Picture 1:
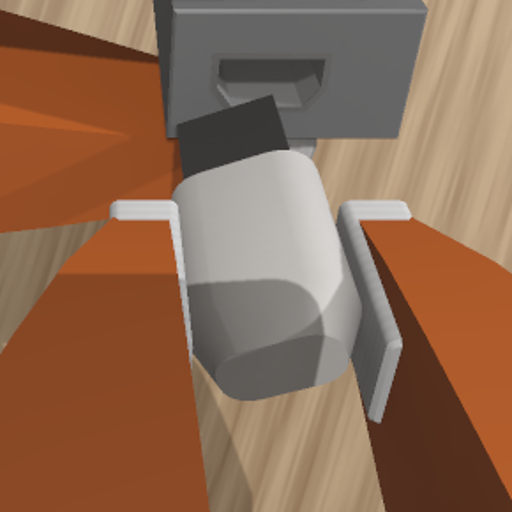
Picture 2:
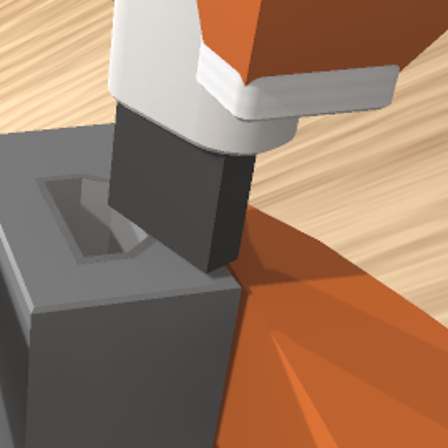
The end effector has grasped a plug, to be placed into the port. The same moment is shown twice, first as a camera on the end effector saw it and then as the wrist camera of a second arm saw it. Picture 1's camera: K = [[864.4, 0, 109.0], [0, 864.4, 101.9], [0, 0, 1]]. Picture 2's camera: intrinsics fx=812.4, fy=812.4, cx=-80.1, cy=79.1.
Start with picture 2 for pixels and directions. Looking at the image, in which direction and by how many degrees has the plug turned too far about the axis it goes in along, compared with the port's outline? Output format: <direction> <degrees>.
counterclockwise 21.6

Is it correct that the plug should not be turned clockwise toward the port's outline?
No

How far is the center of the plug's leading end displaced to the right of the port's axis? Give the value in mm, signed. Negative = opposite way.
9

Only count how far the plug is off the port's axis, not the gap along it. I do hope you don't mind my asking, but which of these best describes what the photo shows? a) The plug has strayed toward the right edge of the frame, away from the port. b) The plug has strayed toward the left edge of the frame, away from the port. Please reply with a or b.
a

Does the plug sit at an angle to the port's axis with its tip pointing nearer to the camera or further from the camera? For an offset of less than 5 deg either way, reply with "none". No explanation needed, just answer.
none

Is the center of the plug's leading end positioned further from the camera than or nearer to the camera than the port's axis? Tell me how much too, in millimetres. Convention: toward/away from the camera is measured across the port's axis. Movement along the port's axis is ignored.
Nearer, 1 mm
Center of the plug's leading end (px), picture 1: (231, 128)
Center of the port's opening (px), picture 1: (269, 83)
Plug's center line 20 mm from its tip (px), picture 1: (251, 224)
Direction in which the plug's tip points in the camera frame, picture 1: [0.00, -0.56, 0.83]
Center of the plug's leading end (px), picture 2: (179, 227)
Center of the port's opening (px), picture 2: (96, 213)
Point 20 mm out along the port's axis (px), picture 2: (110, 43)
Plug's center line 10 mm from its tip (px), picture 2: (190, 145)
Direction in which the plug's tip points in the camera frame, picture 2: [0.03, 0.90, 0.43]
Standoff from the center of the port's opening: 0 mm
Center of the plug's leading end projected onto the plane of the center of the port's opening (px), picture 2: (178, 230)
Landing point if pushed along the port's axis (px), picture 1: (231, 126)
